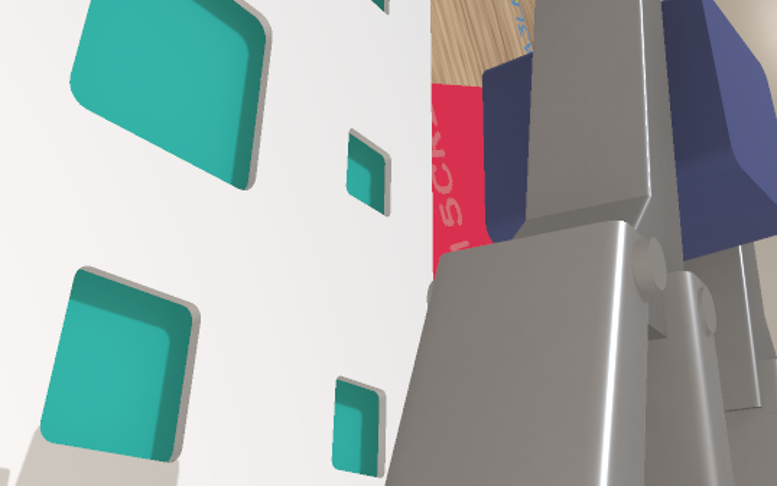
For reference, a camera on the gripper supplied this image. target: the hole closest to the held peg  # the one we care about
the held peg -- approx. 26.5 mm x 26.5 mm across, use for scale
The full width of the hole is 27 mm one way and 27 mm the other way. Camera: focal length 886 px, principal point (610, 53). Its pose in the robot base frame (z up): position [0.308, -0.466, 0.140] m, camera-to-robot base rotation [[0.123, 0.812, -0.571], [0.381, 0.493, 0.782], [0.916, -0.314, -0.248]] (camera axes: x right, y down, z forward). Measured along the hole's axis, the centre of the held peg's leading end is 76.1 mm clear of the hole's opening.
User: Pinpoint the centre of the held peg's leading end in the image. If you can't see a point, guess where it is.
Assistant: (535, 181)
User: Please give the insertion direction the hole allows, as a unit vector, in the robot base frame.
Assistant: [0.00, 0.00, -1.00]
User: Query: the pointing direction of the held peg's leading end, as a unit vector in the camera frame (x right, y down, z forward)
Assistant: [-0.88, 0.33, 0.33]
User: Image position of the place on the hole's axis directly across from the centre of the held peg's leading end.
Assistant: (549, 243)
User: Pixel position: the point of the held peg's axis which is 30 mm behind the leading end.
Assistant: (727, 116)
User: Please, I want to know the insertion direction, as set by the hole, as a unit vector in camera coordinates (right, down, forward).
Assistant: [-0.92, 0.31, 0.25]
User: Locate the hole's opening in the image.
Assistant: (129, 365)
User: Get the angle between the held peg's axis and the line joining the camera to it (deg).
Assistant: 63 deg
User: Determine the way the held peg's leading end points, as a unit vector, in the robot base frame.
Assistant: [-0.03, 0.09, -1.00]
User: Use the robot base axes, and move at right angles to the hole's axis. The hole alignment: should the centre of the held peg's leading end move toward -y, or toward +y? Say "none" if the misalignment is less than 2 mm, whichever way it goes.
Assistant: +y
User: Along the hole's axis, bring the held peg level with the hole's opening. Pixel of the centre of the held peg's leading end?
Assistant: (126, 308)
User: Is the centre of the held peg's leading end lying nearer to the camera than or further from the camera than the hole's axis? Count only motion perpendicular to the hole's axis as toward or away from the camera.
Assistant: further
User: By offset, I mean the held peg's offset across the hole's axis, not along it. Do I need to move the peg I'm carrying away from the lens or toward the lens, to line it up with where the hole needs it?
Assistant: I need to move it toward the lens.
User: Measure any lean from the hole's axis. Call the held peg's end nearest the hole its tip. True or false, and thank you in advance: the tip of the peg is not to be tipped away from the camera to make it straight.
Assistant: True
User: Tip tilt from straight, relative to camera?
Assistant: 5° away from the camera.
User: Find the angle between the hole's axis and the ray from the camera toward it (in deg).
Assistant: 44 deg
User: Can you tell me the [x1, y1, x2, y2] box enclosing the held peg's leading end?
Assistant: [481, 64, 587, 293]
